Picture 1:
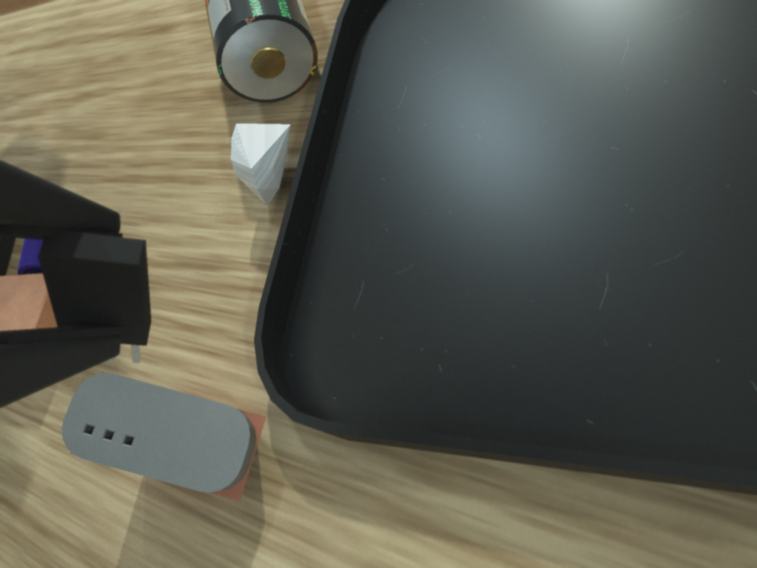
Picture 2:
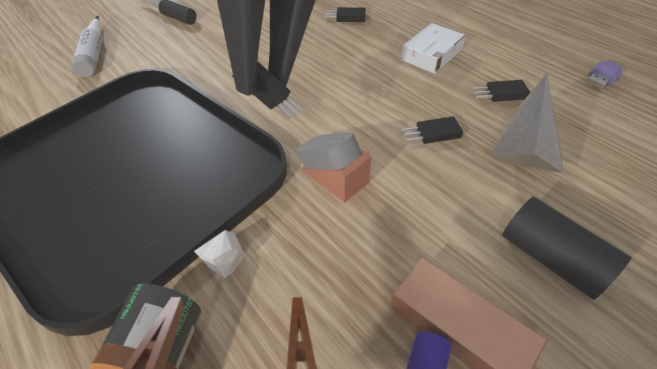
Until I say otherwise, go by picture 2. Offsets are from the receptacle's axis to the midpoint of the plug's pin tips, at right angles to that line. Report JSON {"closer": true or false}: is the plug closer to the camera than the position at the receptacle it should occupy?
{"closer": true}

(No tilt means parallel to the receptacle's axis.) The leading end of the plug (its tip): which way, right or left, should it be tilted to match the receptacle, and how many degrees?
Left, 21°

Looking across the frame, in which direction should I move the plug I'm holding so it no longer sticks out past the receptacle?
To the right.

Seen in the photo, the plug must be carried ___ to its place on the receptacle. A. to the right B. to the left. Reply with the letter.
A

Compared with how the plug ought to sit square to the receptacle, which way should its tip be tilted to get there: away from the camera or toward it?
Toward it

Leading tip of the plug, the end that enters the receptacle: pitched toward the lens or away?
Away
